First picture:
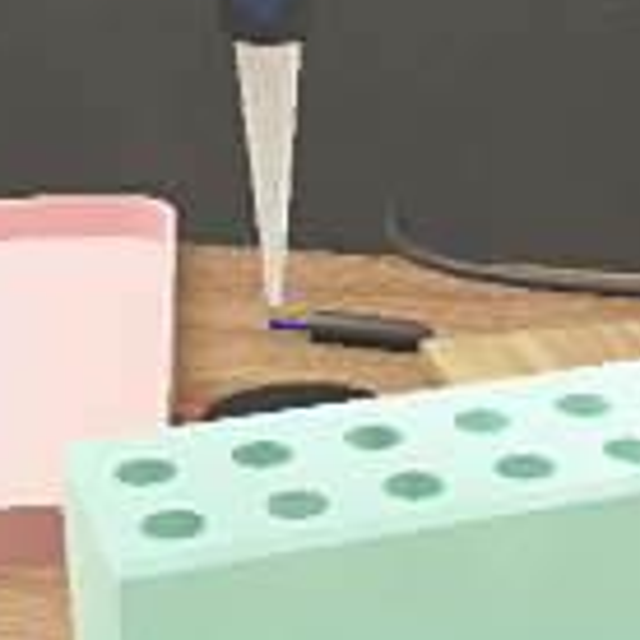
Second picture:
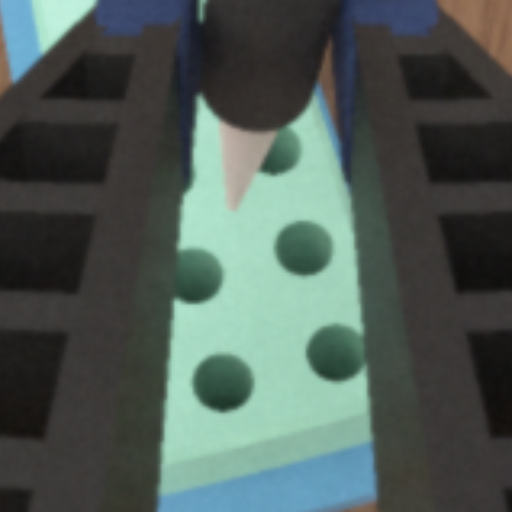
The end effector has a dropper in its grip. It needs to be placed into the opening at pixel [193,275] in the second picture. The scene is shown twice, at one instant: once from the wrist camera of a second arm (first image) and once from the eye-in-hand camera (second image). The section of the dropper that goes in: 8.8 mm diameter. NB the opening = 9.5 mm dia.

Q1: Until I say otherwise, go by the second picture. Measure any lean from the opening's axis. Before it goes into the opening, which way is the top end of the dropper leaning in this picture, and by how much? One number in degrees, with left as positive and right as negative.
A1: -4°
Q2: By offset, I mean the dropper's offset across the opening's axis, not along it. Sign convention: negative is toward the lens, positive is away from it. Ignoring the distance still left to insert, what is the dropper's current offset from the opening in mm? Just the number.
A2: 2
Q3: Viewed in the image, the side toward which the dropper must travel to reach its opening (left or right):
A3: Left
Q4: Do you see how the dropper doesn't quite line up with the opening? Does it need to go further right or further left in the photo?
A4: It needs to go further left.
